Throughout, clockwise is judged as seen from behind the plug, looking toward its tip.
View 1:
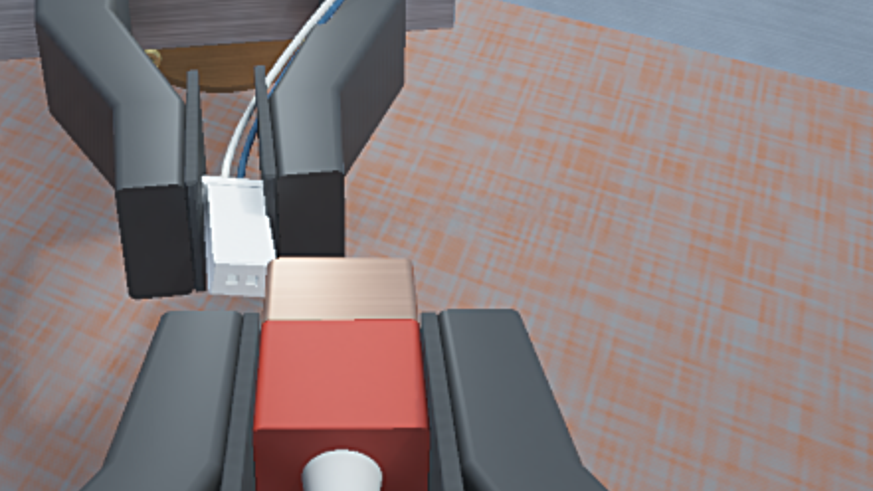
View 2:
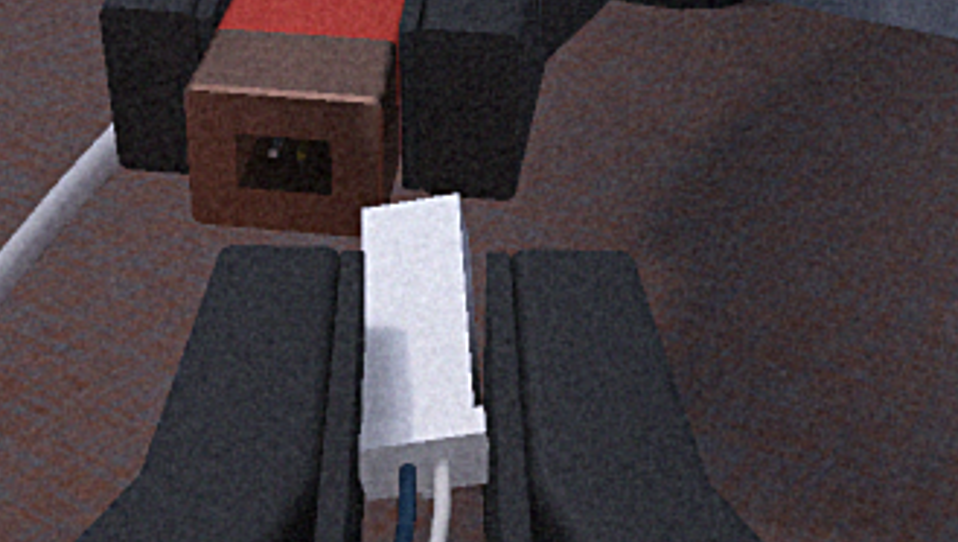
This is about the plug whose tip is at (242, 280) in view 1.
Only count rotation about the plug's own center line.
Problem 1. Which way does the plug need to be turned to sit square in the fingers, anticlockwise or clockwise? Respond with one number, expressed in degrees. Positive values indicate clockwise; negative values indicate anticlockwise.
11
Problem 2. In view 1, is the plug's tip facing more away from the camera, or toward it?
toward
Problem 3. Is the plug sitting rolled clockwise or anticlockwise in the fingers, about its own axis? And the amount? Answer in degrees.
anticlockwise, 11 degrees
